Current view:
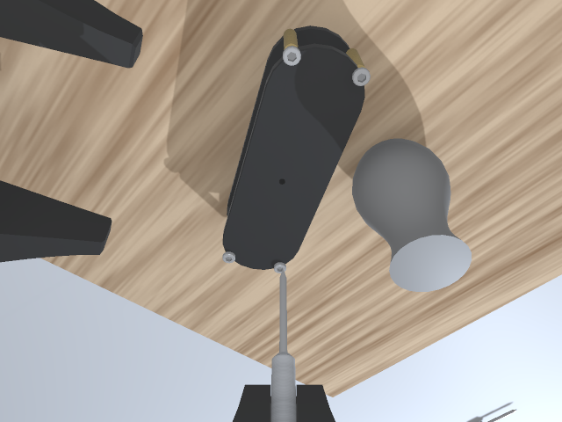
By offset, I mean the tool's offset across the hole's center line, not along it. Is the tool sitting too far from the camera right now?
Yes
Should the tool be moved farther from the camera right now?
No
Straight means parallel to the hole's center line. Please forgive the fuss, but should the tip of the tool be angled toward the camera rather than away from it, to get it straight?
No
